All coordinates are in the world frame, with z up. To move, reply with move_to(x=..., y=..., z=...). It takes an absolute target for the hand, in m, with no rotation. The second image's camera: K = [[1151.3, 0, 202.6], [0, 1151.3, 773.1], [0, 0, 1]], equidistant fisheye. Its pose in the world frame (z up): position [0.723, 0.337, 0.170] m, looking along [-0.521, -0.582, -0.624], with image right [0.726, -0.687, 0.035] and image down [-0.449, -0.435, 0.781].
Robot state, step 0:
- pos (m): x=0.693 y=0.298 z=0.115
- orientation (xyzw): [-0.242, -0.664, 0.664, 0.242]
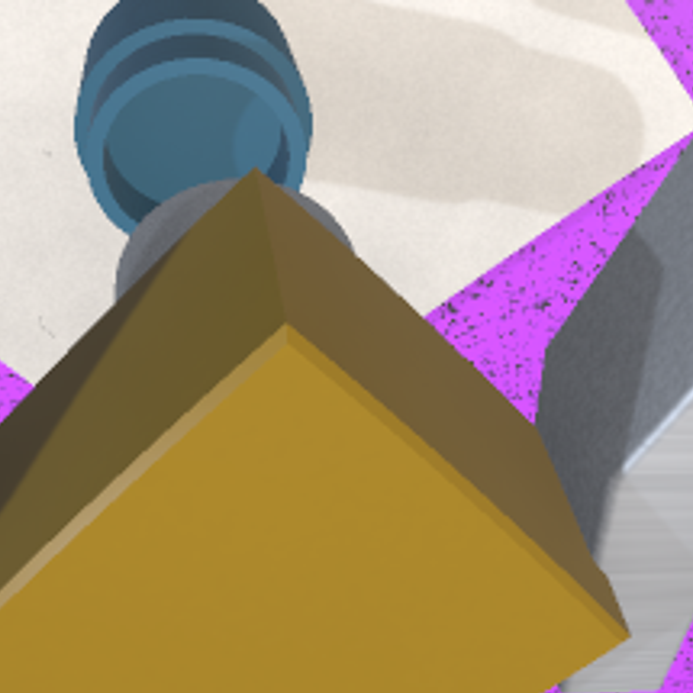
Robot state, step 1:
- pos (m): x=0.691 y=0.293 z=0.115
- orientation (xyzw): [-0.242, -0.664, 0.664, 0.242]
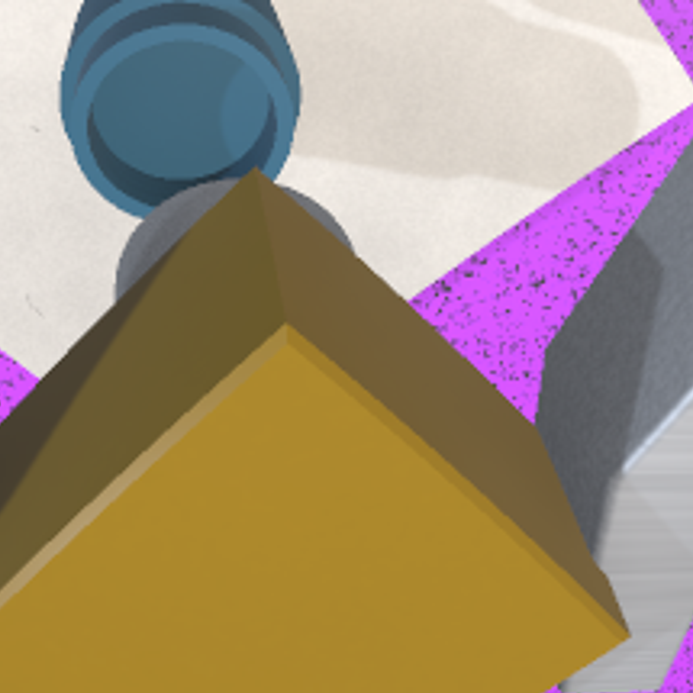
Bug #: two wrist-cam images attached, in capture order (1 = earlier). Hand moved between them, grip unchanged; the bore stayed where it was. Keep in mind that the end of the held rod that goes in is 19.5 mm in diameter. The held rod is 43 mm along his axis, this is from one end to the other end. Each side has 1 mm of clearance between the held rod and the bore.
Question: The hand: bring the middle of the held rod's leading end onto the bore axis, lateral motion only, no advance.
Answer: move_to(x=0.687, y=0.294, z=0.115)
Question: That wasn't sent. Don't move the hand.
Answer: move_to(x=0.691, y=0.293, z=0.115)
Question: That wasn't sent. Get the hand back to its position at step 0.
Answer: move_to(x=0.693, y=0.298, z=0.115)
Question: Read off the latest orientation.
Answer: [-0.242, -0.664, 0.664, 0.242]
